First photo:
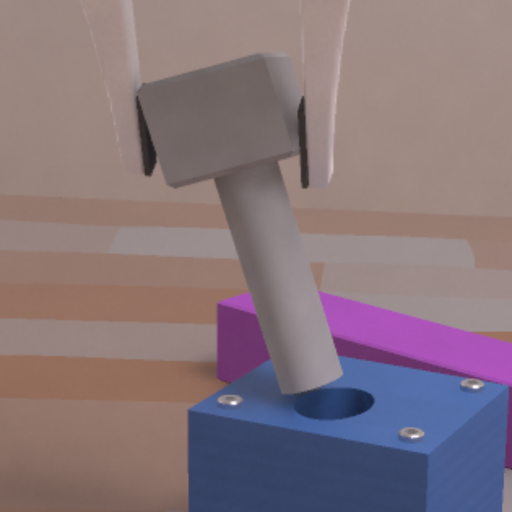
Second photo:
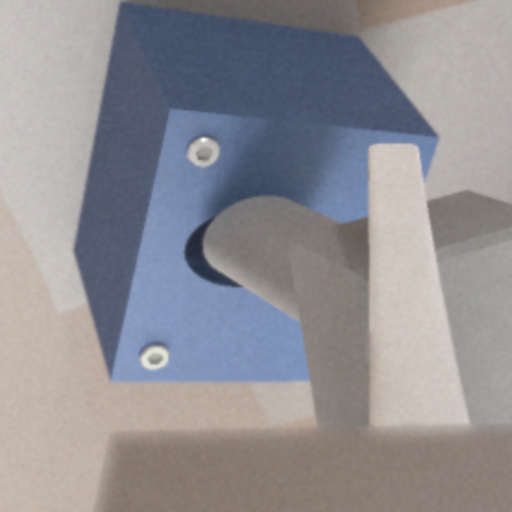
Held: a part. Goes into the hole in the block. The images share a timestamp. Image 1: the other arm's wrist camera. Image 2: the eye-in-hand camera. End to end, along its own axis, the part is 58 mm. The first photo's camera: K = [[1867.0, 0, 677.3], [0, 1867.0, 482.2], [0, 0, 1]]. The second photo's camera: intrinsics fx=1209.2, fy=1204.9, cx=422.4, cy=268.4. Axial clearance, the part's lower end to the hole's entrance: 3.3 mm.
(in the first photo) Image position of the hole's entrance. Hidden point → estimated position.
[334, 403]

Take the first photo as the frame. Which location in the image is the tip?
[312, 383]

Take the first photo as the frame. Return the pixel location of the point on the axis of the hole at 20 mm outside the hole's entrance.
[336, 298]

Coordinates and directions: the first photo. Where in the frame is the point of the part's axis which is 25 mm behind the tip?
[271, 250]

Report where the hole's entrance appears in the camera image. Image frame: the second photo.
[246, 249]

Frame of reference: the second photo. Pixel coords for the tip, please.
[257, 236]

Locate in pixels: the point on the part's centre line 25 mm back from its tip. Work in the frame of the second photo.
[332, 276]

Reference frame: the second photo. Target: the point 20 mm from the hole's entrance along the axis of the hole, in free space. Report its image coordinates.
[285, 330]

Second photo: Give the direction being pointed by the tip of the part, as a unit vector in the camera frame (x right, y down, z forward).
[-0.49, -0.22, 0.84]

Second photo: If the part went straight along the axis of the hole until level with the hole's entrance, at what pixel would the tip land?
[250, 224]

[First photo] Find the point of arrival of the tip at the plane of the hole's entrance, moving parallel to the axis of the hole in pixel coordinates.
[312, 399]

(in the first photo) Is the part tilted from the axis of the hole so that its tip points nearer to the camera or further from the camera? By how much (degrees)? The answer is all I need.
Nearer, 12°

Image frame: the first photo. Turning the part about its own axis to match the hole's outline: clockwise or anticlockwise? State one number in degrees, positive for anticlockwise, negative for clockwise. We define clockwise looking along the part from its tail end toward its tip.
-17

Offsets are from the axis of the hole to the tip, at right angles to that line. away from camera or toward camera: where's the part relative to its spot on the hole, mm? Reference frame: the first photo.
away from camera, 1.5 mm

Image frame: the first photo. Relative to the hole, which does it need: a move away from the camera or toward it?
toward

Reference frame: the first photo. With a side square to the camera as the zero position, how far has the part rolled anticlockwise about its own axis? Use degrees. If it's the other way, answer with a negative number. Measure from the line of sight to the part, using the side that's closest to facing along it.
-13

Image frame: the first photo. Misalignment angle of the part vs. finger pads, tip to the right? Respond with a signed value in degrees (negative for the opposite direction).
19

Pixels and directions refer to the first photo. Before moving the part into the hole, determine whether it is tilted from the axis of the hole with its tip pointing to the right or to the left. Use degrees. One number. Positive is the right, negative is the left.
18

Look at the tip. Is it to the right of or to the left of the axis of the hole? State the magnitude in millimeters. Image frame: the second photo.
Right, 2.2 mm

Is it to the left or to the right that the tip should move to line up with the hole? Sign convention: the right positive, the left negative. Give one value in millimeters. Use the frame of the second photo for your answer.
-2.2

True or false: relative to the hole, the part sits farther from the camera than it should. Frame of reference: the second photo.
False
